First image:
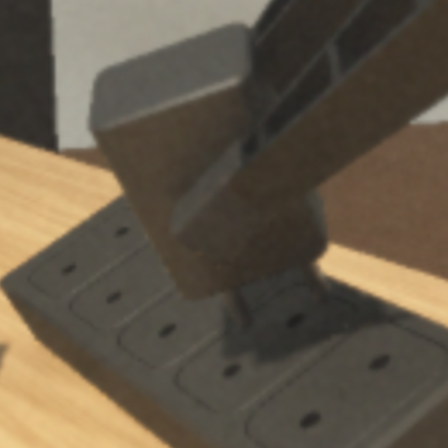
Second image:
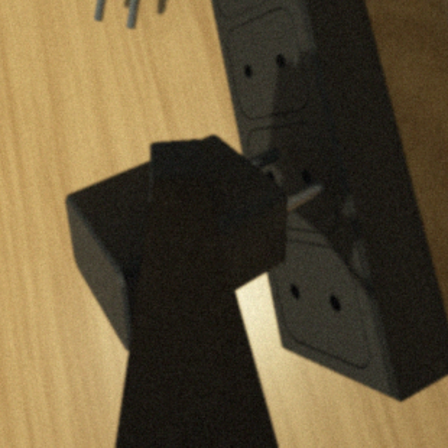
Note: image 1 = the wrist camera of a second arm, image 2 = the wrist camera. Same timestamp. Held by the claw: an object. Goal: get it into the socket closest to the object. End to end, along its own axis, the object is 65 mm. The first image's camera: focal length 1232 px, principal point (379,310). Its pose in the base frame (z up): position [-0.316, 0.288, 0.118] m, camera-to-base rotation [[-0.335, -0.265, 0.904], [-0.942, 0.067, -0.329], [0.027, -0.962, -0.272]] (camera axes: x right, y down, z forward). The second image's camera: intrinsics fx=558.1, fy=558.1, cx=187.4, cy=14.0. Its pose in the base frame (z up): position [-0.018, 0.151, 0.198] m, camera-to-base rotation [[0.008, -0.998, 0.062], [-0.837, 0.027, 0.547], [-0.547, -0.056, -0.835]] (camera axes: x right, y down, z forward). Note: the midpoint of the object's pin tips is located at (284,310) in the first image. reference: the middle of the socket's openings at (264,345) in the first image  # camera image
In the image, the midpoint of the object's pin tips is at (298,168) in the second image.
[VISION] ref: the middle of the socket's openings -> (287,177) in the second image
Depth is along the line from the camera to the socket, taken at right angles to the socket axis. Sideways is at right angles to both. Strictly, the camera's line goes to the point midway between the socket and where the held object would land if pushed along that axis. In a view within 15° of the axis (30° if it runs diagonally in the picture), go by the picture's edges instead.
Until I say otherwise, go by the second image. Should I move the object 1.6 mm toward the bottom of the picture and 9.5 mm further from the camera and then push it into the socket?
Not yet. Tilt the object's tail end 9° toward the top of the picture, pivoting on its tip. Roll it 33° anticlockwise, as seen from its tail end. Then make that move, and push it straight in.
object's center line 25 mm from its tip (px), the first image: (244,227)
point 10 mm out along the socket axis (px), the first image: (244,311)
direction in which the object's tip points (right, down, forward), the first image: [0.30, 0.72, 0.63]
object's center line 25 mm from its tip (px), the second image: (230,202)
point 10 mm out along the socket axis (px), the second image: (261,184)
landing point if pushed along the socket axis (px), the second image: (303,167)
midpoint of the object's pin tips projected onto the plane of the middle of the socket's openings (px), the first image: (289,317)

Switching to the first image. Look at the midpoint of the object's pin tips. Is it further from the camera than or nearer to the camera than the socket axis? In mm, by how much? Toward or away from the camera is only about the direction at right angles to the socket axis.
5.4 mm further

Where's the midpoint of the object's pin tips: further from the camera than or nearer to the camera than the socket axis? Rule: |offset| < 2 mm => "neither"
further

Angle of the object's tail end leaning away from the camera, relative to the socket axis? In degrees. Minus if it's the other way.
-9

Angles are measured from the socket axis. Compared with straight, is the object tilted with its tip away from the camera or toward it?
It's tilted with its tip away from the camera.
